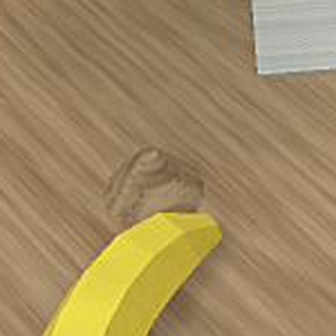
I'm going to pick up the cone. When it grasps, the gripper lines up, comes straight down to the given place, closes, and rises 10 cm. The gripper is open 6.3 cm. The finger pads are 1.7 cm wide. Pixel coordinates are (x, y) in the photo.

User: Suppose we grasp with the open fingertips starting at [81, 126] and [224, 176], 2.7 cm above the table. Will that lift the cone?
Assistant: No.
